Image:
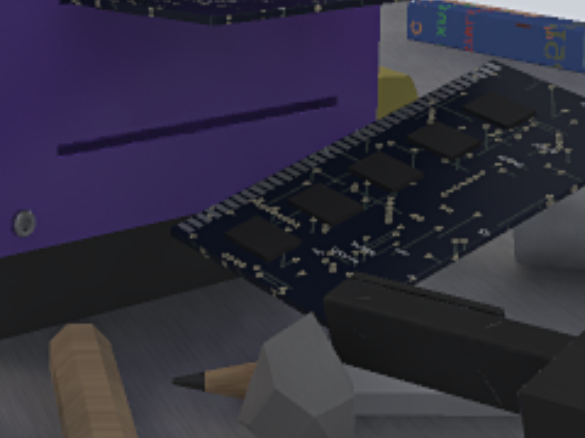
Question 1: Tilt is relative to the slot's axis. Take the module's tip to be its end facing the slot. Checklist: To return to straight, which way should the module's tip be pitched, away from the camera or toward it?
The tip should be pitched 6° toward the camera.

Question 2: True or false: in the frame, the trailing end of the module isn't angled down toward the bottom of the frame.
False

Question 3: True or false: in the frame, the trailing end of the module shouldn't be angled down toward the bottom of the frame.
True

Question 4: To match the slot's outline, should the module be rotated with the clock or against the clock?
with

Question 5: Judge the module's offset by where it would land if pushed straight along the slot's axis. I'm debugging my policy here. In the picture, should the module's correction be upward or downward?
Downward
